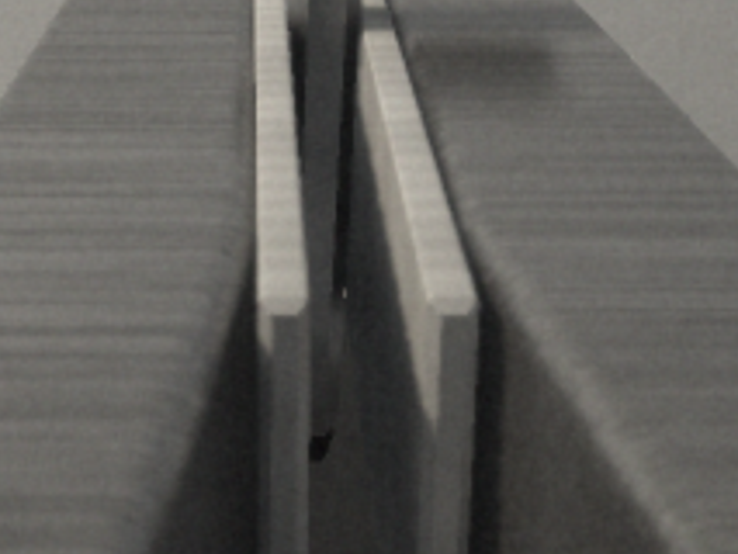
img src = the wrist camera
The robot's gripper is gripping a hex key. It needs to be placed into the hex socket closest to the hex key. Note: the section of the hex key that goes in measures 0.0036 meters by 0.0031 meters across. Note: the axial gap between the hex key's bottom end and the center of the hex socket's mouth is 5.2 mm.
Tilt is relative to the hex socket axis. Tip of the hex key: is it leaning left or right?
Right.
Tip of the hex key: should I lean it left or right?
Left.
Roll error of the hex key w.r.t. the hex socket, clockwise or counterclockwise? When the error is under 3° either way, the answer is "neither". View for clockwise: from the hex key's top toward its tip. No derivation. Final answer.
Clockwise
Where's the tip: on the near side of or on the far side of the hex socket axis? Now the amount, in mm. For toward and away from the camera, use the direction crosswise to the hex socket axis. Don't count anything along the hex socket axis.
Near side, 0.6 mm
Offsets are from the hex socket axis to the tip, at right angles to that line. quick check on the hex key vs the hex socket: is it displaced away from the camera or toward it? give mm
toward the camera, 0.6 mm
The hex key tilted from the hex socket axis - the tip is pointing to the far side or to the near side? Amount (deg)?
Near side, 23°
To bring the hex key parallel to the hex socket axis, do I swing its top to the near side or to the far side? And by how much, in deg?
Near side, 23°
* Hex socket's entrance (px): (302, 433)
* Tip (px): (307, 417)
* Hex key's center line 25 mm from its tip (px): (322, 66)
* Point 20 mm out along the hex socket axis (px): (320, 310)
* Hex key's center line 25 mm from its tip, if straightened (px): (334, 236)
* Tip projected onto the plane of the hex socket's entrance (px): (303, 444)
